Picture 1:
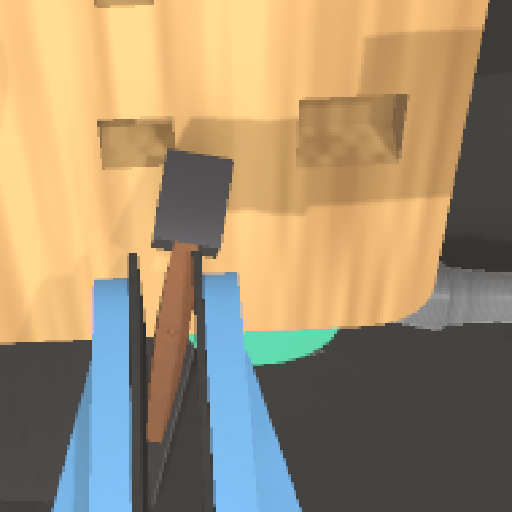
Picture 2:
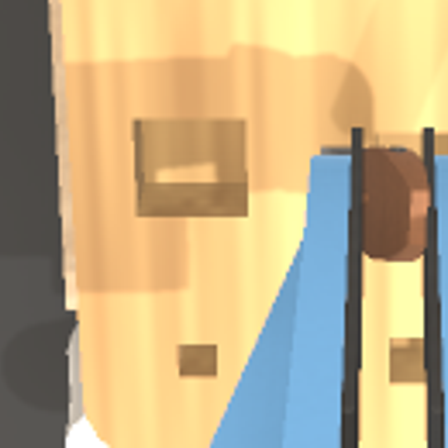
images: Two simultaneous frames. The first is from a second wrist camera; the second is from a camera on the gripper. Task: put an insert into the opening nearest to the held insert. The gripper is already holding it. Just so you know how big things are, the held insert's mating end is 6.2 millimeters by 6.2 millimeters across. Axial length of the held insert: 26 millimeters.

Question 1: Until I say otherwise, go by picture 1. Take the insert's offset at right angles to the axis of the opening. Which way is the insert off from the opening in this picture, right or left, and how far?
Right, 6 mm

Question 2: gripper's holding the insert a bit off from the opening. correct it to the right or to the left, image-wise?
to the left

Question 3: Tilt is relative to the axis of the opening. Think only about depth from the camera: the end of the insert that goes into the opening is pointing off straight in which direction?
Toward the camera

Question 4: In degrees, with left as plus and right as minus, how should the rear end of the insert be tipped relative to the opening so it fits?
-11°
